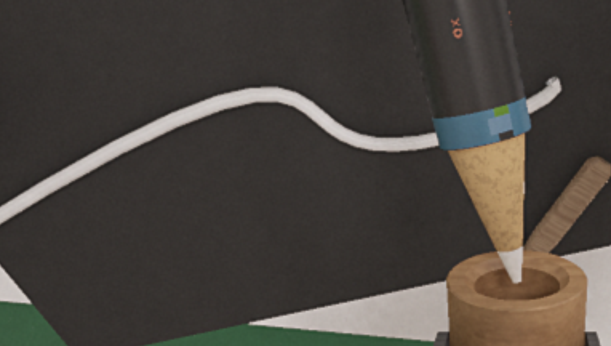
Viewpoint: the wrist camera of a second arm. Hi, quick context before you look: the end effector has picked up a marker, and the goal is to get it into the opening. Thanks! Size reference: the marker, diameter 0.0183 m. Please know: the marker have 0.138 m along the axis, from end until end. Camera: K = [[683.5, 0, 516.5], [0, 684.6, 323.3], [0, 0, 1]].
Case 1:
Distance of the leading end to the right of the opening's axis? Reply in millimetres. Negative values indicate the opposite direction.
0.0
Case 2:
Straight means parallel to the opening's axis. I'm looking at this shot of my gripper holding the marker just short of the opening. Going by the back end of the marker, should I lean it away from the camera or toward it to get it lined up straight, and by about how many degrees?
Toward the camera, 4°
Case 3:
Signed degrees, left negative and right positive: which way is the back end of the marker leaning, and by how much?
-12°
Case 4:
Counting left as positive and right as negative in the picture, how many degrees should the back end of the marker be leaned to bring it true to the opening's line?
-12°
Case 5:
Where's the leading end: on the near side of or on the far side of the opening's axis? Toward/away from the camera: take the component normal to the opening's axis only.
near side
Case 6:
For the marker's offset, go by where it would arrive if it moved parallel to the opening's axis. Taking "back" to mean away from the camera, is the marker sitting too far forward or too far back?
too far forward
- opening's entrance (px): (517, 276)
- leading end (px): (517, 281)
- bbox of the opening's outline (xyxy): [473, 259, 560, 296]
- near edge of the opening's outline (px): (517, 296)
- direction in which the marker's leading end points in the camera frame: [0.20, 0.89, 0.41]
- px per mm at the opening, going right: 4.5
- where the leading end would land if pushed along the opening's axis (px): (517, 287)
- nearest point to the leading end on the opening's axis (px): (517, 270)
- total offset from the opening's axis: 5.6 mm
